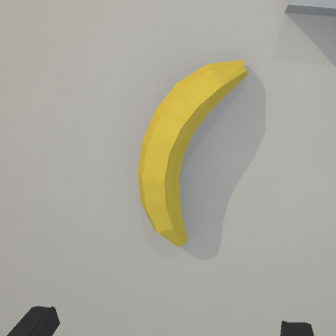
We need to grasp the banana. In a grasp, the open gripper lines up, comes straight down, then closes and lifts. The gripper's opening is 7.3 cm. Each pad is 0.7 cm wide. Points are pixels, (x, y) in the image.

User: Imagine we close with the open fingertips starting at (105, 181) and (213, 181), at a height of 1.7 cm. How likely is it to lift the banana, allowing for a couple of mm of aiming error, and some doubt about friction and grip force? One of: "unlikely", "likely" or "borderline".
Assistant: borderline
